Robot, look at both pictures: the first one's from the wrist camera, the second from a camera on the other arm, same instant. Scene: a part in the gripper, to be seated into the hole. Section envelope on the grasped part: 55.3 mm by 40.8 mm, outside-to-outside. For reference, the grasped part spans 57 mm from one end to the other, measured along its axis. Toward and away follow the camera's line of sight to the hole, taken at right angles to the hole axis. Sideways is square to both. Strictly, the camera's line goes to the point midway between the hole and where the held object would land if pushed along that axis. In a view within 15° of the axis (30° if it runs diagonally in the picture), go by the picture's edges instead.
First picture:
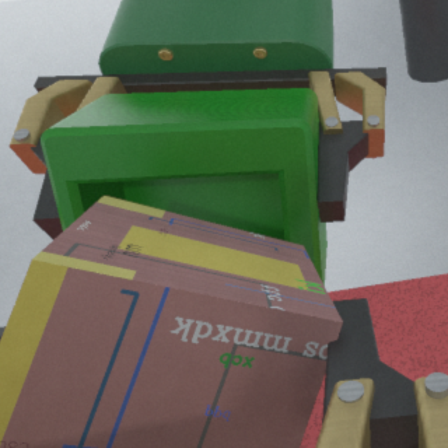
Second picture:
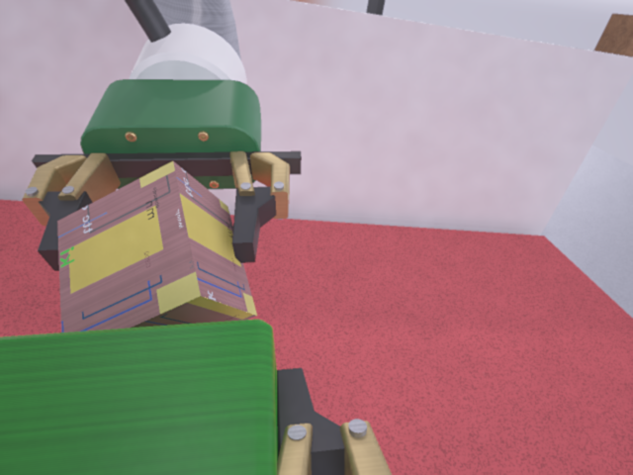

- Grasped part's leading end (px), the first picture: (185, 291)
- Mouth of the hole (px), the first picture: (188, 244)
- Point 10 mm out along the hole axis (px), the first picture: (179, 262)
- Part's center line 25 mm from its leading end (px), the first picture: (178, 328)
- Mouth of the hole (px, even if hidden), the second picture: (170, 382)
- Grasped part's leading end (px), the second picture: (169, 334)
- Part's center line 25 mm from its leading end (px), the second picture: (160, 276)
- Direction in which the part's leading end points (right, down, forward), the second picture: [0.32, 0.86, -0.41]
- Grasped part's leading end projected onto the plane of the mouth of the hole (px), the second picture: (160, 387)
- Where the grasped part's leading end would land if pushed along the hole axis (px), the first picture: (203, 252)

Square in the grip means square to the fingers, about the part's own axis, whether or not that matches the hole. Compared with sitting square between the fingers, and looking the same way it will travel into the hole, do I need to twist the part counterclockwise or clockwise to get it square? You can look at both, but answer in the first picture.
counterclockwise

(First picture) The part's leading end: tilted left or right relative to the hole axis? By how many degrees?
5 deg left

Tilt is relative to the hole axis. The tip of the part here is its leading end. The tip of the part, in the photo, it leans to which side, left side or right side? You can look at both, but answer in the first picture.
left

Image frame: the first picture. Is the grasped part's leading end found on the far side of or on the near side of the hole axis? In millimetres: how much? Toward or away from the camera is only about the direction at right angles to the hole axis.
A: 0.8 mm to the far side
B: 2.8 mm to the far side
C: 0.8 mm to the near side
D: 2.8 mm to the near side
A

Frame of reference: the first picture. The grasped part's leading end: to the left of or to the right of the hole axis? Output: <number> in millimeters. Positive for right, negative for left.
+5.1

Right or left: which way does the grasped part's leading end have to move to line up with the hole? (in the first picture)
Left

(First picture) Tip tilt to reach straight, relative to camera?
19° toward the camera.

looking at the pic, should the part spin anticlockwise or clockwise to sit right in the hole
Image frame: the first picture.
anticlockwise

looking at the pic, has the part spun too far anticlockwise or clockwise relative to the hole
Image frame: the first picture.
clockwise

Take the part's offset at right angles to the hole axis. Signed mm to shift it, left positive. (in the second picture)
-2.9 mm

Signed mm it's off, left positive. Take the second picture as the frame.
2.9 mm

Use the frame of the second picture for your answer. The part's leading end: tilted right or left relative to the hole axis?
Right
